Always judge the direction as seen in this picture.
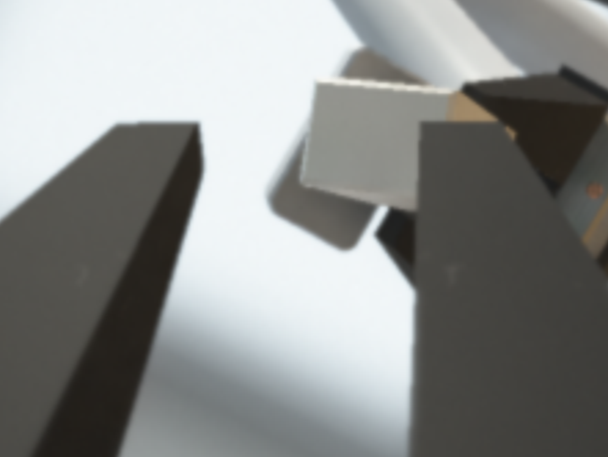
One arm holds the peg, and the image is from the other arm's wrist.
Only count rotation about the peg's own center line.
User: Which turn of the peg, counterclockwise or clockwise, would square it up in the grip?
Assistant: clockwise

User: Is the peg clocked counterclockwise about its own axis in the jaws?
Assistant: yes
